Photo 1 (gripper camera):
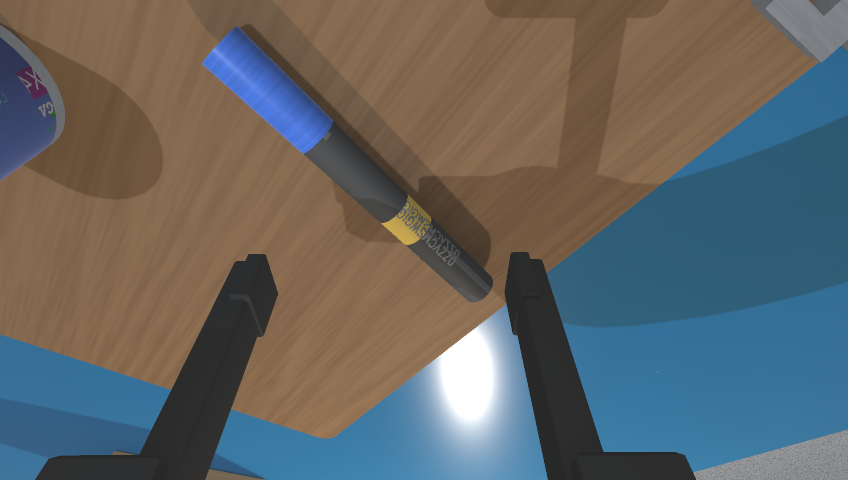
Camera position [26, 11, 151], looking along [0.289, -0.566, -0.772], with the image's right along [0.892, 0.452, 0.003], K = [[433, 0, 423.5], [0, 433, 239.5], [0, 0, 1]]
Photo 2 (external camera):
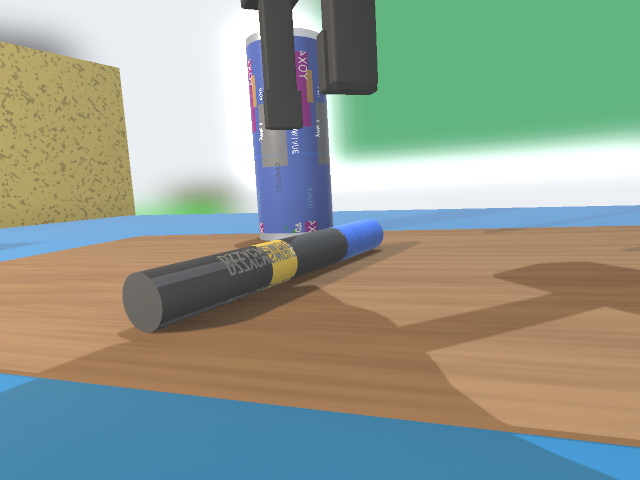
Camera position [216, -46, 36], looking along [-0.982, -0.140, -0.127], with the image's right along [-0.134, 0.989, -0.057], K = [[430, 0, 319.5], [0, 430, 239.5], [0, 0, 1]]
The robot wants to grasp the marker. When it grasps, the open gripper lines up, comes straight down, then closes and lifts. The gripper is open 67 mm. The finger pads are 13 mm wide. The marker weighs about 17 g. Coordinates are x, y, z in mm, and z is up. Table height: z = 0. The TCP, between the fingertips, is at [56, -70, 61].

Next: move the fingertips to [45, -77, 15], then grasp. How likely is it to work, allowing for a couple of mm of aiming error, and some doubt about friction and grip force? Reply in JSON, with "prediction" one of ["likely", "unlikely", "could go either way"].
{"prediction": "unlikely"}
